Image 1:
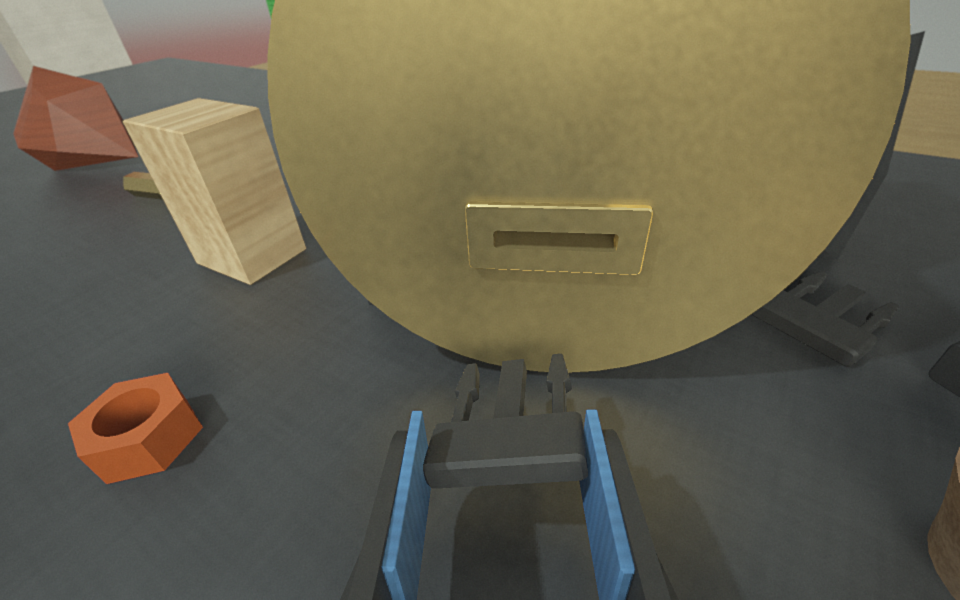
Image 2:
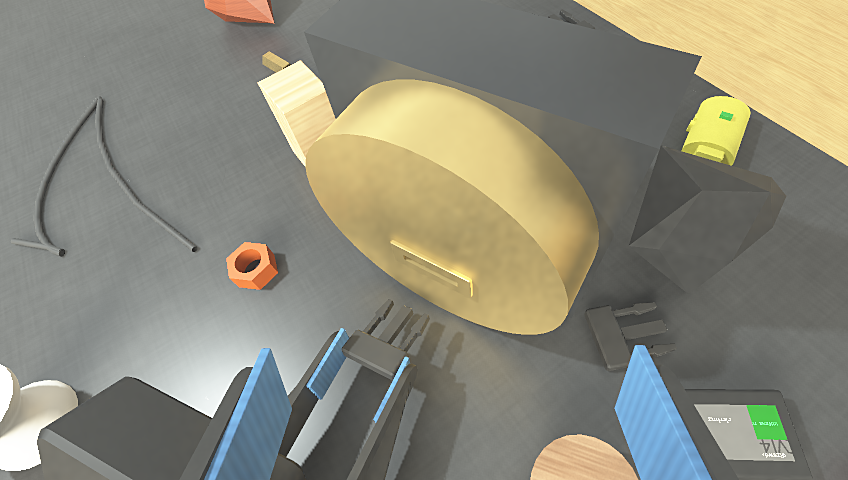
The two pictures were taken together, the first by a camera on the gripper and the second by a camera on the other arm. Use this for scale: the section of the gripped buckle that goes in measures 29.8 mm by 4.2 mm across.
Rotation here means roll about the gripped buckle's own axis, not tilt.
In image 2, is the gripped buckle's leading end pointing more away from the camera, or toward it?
away

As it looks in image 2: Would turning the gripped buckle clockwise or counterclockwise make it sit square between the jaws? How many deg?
clockwise, 11.1 degrees

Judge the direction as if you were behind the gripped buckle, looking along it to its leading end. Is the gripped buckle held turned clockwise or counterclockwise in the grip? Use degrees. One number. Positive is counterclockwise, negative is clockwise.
+11.1

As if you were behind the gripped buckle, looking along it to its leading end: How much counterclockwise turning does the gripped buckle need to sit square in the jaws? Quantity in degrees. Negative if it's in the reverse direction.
-11.1
